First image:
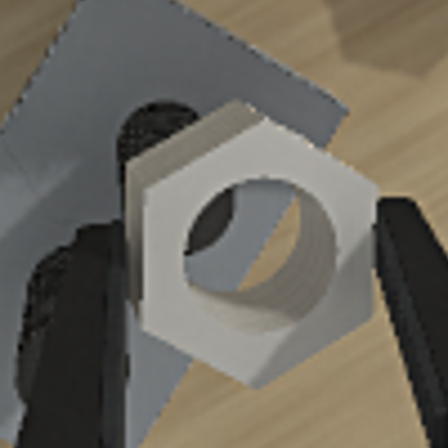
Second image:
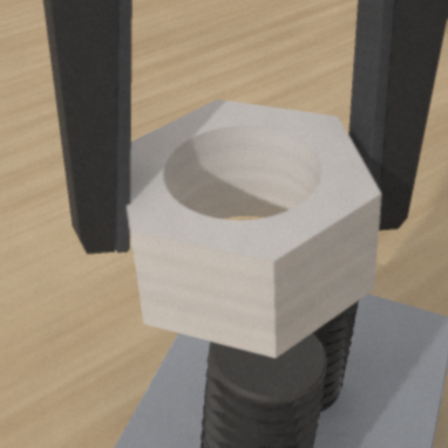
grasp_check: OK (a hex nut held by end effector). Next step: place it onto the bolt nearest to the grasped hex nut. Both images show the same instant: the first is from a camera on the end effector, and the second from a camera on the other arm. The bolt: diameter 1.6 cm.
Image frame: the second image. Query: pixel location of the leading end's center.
[245, 262]

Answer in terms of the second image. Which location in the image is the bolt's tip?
[267, 352]

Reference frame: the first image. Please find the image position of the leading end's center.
[231, 222]

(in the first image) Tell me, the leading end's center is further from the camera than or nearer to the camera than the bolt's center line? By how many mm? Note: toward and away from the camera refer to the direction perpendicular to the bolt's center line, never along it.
Nearer, 0.5 mm

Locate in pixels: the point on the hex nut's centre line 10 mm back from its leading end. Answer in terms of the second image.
[242, 195]

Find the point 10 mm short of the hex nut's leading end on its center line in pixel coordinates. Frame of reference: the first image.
[253, 246]

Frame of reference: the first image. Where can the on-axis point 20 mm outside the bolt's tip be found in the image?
[192, 247]

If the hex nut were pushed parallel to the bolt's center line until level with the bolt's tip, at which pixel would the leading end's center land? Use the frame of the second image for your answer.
[235, 368]

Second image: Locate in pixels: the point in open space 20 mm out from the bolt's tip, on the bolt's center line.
[282, 232]

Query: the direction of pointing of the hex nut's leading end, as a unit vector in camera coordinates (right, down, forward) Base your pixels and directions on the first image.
[-0.19, -0.07, 0.98]

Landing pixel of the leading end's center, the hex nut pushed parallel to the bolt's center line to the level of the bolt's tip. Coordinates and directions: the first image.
[215, 184]

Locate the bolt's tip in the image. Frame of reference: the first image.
[179, 201]

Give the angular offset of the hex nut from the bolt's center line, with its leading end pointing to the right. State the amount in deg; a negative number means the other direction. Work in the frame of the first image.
-6

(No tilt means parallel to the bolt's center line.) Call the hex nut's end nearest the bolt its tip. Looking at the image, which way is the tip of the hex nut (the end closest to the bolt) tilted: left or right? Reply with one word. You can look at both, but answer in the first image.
left
